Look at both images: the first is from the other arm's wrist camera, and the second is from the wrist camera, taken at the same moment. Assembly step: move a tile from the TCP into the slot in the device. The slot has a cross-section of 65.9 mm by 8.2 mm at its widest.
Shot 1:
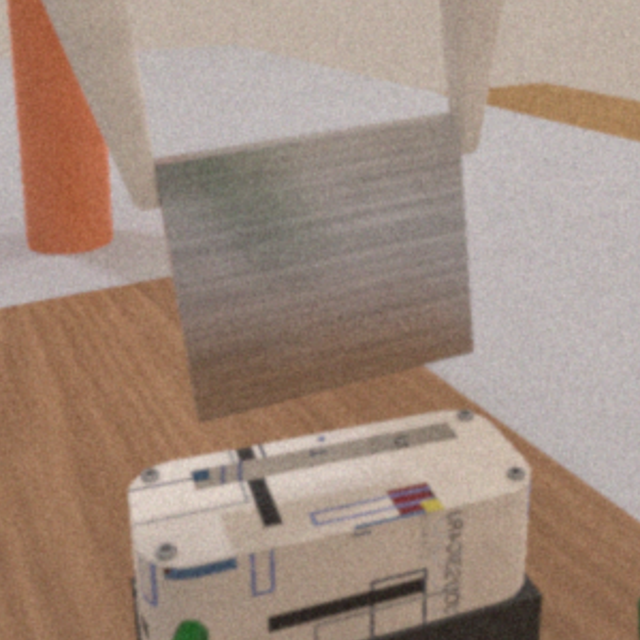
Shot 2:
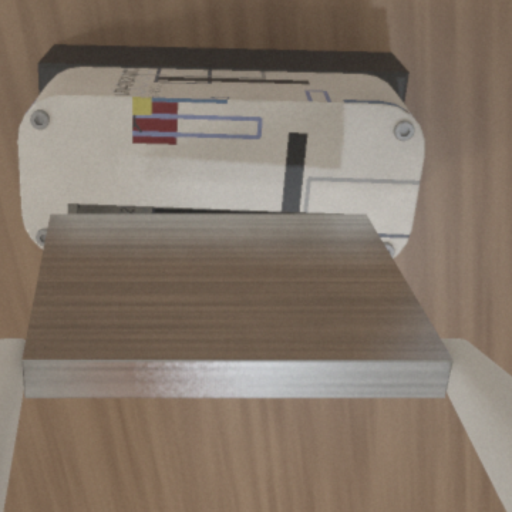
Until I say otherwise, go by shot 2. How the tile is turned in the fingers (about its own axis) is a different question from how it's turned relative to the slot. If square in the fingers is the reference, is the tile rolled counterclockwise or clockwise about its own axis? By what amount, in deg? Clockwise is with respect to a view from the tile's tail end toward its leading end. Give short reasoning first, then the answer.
Across its leading end, its midline runs from (51, 229) to (363, 229)
Square in the fingers, that would run from (51, 229) to (363, 229)
So it's rolled about 0°
=> 0°

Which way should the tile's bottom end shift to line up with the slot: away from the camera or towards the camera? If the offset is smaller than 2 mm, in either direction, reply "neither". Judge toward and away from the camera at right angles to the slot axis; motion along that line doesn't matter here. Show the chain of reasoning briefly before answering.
Shot 2: leading end at (207, 229), slot at (206, 225)
Shot 1: leading end at (339, 379), slot at (329, 453)
Let g be the gap along the axis, d the offset away from shot 2's camera, and s the offset to the right in shot 2
s ≈ 0.3 mm
In shot 2 it looks 0.8 mm out along the axis: 0.36 g + 0.93 d = 0.8
In shot 1 it looks 16.2 mm out along the axis: 0.84 g + 0.51 d - 0.16 s = 16.2
Solving: g = 24.6 mm, d = -8.7 mm
=> Away

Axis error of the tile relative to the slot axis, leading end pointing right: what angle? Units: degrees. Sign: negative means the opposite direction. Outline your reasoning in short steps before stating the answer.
Leading end at (207, 229)
50 mm back along its center line: (231, 356)
If it were straight, that would be at (203, 346)
The difference has a component of 28.8 px right
At about 6.37 px/mm, that's 28.8 / 6.37 = 4.5 mm
Its tail end leans asin(4.5 / 50) = 5° that way, so its leading end points left
=> -5

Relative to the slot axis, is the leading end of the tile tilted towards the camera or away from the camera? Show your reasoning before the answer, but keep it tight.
If it were straight, the tile would be seen about 22° from end-on
It's seen about 24° from end-on
Its tail end leans 24 - 22 = 2° away from the camera, so its leading end points towards the camera
=> Towards
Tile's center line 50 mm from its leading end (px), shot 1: (315, 167)
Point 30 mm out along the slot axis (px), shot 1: (328, 341)
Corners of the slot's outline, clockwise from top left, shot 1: (190, 471), (446, 421), (459, 437), (195, 490)
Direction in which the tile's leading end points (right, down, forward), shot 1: [0.08, 0.95, 0.30]
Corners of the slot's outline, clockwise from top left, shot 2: (67, 203), (350, 213), (346, 246), (68, 235)
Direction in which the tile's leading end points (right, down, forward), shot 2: [0.00, -0.51, 0.86]
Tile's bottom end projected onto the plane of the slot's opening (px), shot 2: (208, 189)
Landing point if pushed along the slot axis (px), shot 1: (339, 473)

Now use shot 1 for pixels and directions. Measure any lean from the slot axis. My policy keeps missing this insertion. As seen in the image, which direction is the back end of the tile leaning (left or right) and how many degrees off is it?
Left, 6 degrees
